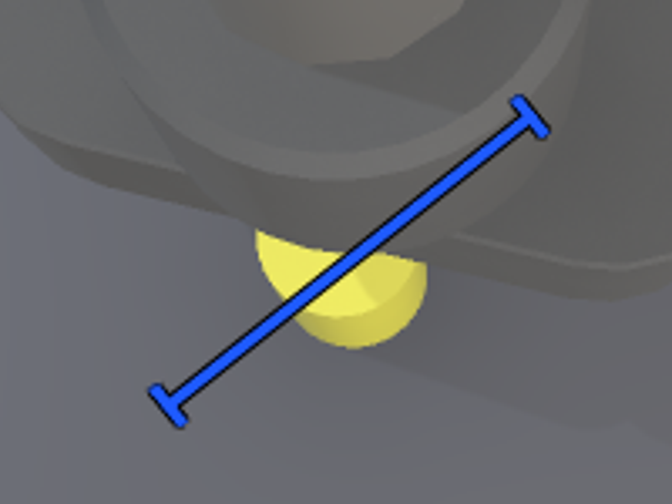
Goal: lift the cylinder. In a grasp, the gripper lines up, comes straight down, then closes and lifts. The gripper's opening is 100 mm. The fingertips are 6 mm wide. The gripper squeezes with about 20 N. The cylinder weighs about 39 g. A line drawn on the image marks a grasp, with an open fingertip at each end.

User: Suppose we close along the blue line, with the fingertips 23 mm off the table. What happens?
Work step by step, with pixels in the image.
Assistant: Open fingertips: (168, 405) and (530, 116)
Way in: clear.
The fingers overlap it by 26 mm from their tips.
Width at the pads: 33 mm
Once gripped, the pads press on it head-on.
Weight: about 39 g
Center of mass: (346, 255), 1 mm horizontally from the middle of where it's gripped
The pads can hold that.
Answer: It's held firmly, and lifts cleanly.
